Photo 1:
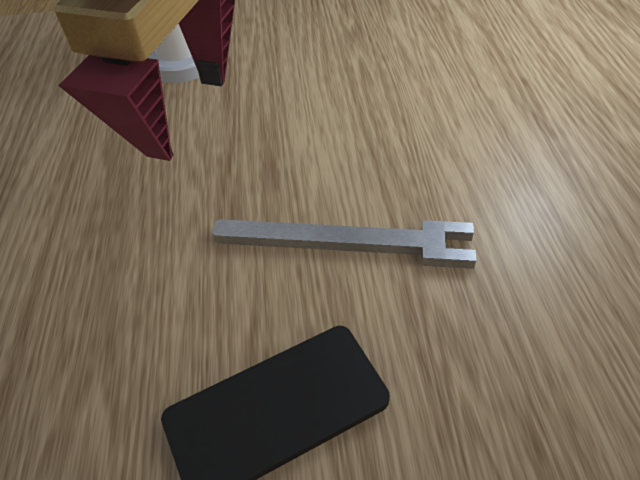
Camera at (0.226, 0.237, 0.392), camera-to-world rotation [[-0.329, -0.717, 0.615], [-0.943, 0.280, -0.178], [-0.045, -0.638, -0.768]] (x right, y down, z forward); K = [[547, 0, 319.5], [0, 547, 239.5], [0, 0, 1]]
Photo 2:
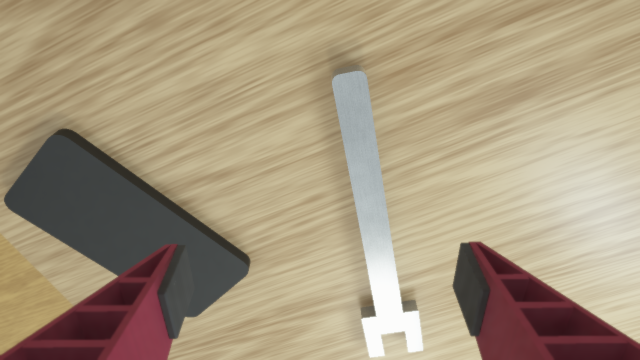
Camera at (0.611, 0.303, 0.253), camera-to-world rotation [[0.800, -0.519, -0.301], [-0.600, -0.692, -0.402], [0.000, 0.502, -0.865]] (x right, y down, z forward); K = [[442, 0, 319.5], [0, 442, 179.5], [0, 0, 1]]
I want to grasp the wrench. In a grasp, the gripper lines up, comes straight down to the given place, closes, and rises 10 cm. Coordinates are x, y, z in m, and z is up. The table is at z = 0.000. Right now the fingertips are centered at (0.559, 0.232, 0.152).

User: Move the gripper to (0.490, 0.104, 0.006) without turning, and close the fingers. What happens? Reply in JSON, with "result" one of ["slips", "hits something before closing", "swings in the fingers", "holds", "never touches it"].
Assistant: {"result": "holds"}

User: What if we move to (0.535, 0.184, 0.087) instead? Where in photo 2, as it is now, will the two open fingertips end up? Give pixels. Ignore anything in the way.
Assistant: (260, 259) and (423, 257)

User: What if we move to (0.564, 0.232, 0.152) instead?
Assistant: (203, 258) and (471, 256)

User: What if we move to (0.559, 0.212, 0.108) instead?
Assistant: (253, 224) and (450, 222)

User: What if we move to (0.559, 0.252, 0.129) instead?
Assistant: (163, 180) and (406, 177)

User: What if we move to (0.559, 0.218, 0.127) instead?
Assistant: (237, 243) and (457, 241)

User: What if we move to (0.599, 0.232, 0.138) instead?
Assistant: (298, 173) and (563, 170)

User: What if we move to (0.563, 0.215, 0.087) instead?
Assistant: (263, 187) and (443, 185)

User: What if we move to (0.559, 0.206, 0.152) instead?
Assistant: (248, 316) and (494, 314)
